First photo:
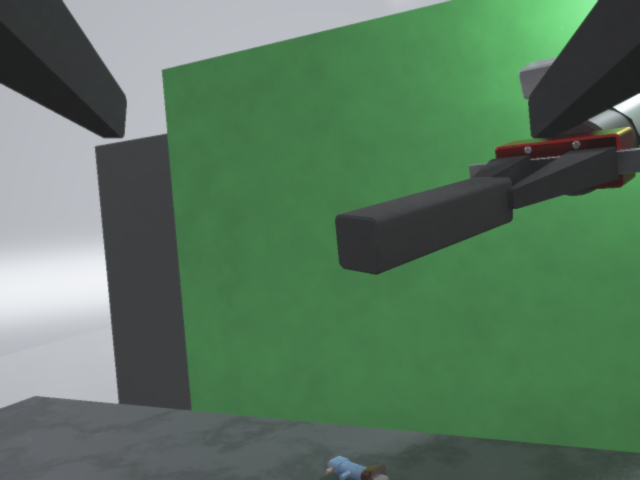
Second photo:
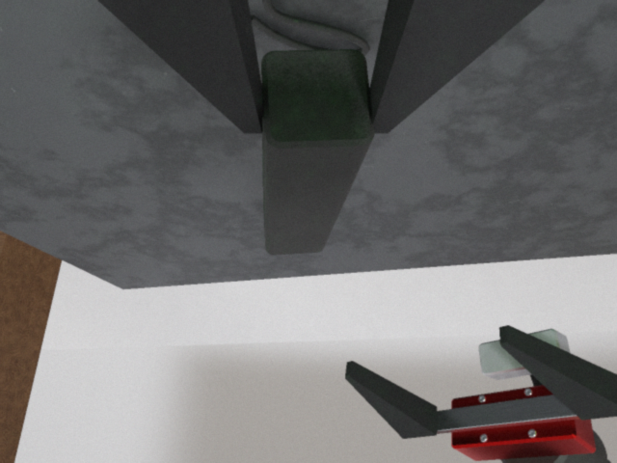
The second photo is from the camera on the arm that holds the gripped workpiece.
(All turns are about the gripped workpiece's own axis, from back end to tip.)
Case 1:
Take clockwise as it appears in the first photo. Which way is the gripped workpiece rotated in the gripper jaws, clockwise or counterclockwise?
Clockwise
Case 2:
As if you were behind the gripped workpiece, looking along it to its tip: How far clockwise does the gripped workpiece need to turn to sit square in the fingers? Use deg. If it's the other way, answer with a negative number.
4
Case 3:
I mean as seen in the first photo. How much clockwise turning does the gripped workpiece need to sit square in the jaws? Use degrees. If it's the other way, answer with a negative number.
-4
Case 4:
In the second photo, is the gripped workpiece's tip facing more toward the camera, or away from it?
Away
